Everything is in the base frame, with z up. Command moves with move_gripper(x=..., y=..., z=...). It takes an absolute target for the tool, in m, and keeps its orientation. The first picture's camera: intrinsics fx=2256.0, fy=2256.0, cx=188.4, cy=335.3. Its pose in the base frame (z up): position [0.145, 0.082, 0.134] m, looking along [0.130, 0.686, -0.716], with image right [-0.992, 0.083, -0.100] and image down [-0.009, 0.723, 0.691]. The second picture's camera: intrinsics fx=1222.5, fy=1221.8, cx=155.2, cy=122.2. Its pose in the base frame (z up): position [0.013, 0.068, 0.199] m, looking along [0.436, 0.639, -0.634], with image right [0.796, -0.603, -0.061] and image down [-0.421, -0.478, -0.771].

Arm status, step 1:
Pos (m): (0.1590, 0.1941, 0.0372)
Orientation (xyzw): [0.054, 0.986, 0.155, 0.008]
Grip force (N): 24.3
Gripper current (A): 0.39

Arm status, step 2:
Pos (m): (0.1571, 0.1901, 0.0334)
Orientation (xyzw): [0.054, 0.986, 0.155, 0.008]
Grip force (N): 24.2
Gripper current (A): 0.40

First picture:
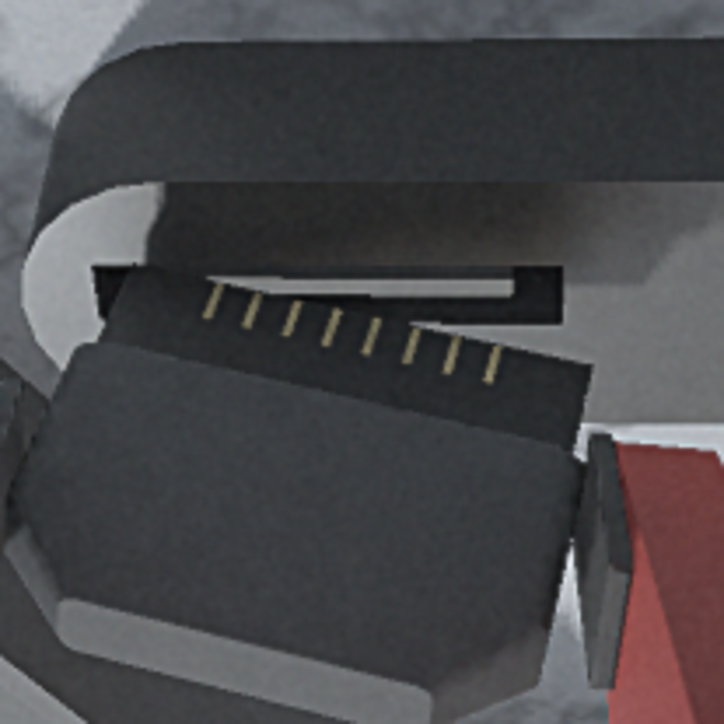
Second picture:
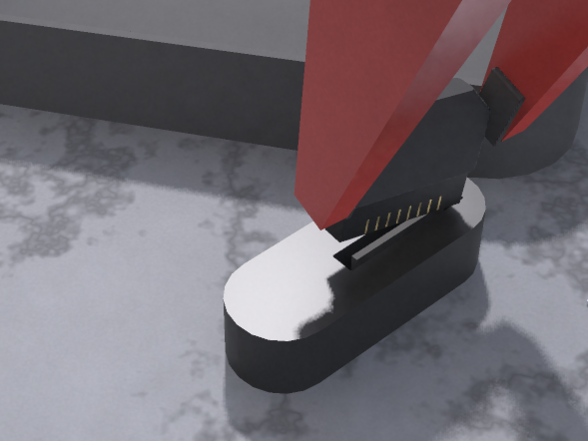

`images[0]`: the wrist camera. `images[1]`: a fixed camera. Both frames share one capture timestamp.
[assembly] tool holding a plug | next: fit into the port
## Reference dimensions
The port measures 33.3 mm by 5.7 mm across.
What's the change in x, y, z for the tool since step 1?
(-0.0019, -0.0040, -0.0038)

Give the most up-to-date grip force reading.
24.2 N

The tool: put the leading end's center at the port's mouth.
move_gripper(x=0.1595, y=0.1904, z=0.0289)

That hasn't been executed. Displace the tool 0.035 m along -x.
move_gripper(x=0.1221, y=0.1901, z=0.0334)
